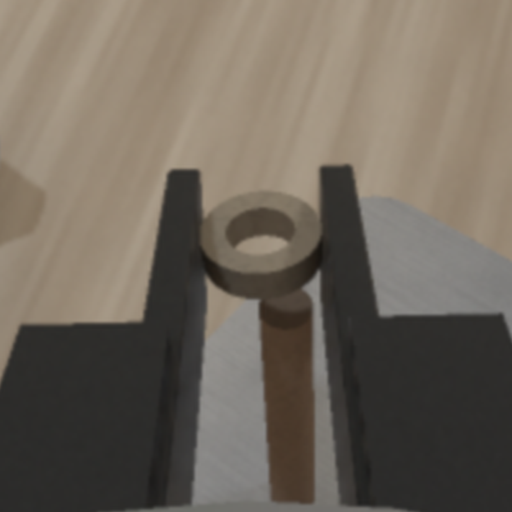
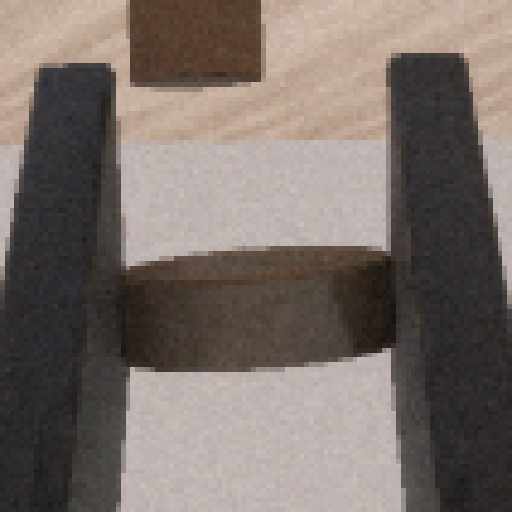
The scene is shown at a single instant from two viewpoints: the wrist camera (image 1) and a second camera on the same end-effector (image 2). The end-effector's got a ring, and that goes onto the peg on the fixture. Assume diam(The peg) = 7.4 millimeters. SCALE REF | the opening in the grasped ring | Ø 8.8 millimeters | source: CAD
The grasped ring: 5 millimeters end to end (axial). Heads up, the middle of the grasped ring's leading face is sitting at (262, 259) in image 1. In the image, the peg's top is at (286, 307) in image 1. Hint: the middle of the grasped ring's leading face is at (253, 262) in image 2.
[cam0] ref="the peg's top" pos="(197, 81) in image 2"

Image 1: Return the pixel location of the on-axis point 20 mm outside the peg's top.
(282, 212)
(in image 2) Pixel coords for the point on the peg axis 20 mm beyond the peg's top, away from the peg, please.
(210, 441)
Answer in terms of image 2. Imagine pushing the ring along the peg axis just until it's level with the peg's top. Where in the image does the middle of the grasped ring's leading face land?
(246, 80)
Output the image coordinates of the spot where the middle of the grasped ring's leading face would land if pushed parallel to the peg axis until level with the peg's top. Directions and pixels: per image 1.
(265, 305)
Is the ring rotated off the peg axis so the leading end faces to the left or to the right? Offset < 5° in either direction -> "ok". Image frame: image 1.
ok
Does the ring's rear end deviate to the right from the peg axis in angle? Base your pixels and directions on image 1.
No
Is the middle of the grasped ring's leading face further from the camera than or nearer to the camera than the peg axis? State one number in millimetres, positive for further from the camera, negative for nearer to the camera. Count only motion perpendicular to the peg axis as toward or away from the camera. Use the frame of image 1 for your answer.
0.4
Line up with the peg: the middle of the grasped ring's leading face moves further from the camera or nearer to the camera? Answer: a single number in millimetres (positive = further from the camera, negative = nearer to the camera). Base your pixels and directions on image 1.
-0.4
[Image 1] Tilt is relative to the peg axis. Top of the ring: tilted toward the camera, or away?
Away
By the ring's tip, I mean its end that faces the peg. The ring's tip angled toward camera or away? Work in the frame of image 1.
toward
